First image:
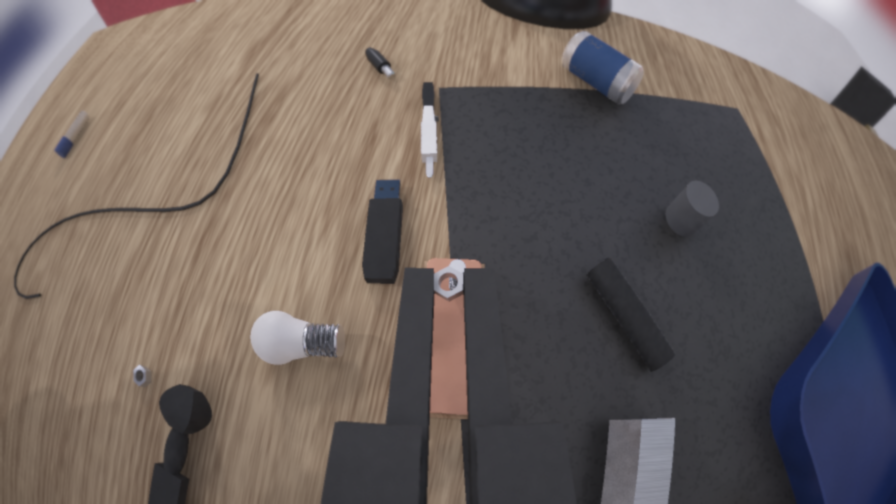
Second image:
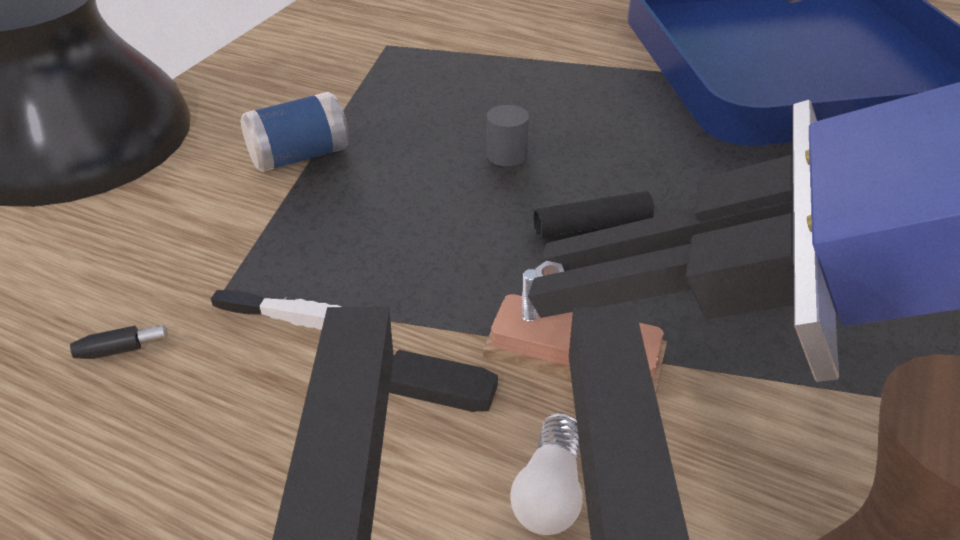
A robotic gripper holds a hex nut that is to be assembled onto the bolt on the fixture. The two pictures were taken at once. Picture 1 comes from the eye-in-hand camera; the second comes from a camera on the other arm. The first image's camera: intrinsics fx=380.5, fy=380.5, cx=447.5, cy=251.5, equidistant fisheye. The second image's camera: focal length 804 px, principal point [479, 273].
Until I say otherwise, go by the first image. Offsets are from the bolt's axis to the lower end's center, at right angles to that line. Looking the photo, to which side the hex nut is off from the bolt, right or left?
Left

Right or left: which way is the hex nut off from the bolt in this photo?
It's off to the left.

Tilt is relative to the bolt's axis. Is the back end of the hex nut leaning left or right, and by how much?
Left, 6.4°

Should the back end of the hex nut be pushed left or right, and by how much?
Right, 6.4°

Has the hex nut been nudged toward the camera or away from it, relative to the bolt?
Toward it
